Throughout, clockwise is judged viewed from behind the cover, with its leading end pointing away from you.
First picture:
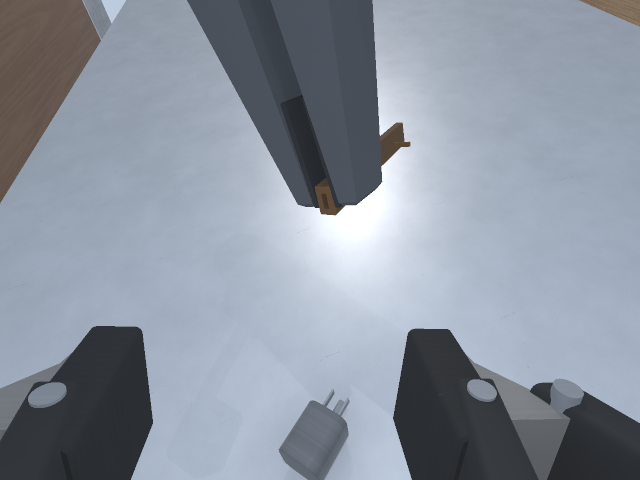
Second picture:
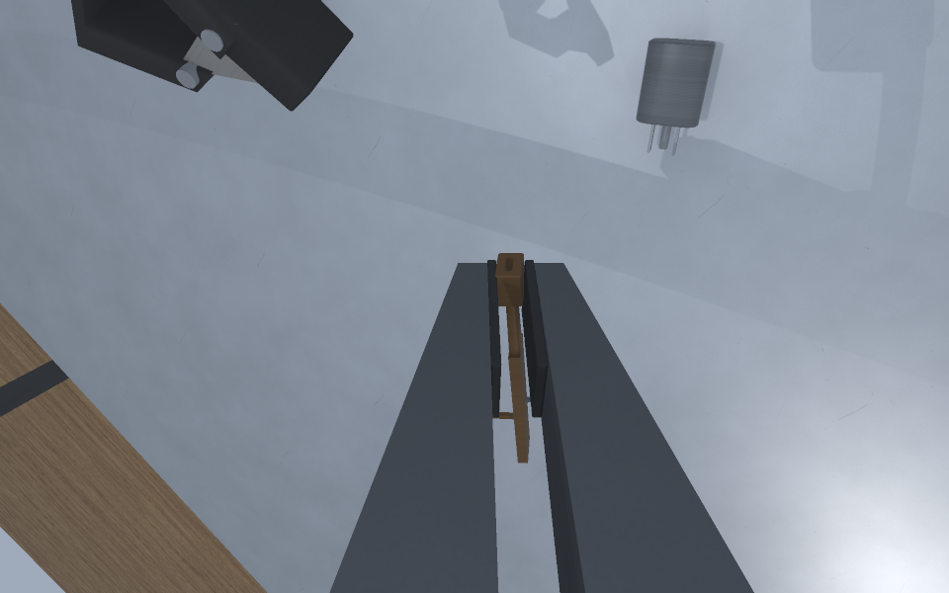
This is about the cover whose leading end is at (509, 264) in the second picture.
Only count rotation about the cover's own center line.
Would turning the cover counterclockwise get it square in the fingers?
No
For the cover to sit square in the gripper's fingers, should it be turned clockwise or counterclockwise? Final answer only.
Clockwise
